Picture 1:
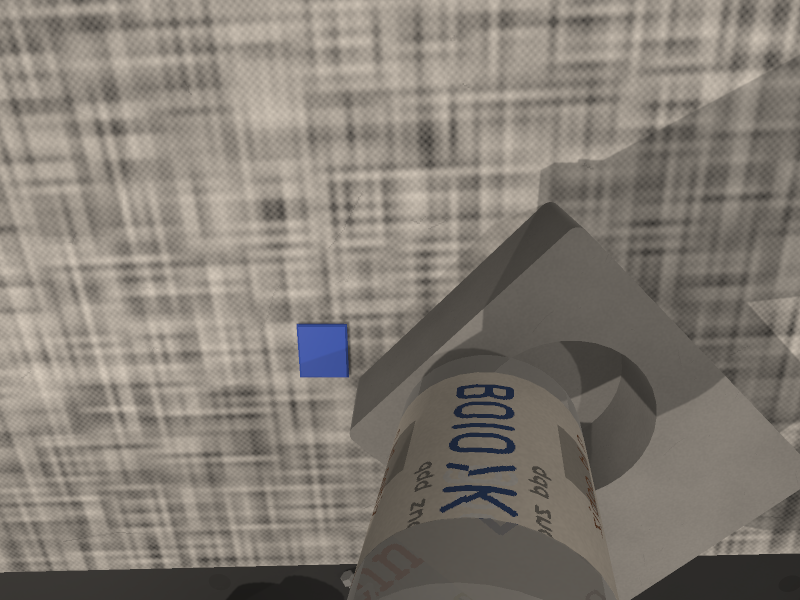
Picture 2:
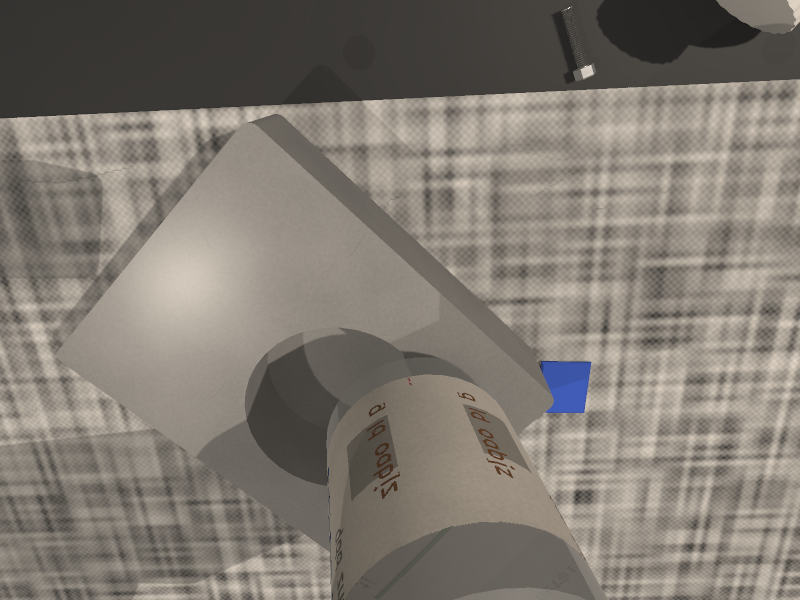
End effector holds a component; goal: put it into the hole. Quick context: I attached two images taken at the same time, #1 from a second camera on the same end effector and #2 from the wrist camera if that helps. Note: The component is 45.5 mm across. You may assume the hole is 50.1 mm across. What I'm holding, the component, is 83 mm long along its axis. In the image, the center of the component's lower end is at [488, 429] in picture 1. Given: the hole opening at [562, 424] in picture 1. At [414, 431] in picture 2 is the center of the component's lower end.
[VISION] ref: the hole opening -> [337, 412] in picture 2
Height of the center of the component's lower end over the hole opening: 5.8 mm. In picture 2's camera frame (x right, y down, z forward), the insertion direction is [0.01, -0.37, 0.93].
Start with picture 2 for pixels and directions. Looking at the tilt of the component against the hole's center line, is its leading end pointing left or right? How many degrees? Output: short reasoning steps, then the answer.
Leading end at [414, 431]
30 mm back along its center line: [437, 513]
If it were straight, that would be at [415, 514]
The difference has a component of 21.4 px right
At about 4.72 px/mm, that's 21.4 / 4.72 = 4.5 mm
Its back end leans asin(4.5 / 30) = 9° that way, so its leading end points left
Answer: 9 degrees left
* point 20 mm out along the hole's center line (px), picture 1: [583, 472]
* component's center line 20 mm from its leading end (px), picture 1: [486, 480]
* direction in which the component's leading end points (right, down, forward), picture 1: [0.17, -0.37, 0.92]
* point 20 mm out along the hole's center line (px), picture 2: [327, 459]
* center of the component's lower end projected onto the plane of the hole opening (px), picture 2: [414, 419]
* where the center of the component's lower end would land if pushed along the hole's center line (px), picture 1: [486, 417]
